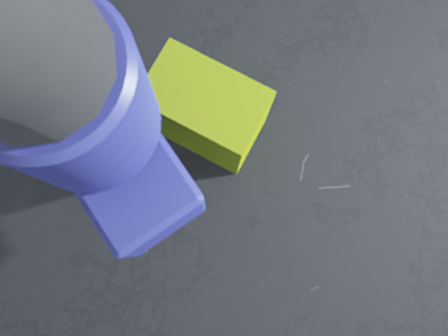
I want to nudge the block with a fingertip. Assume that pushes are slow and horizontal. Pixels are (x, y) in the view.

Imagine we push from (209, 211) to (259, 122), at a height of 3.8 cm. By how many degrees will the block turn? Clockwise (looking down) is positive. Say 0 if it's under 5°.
-44
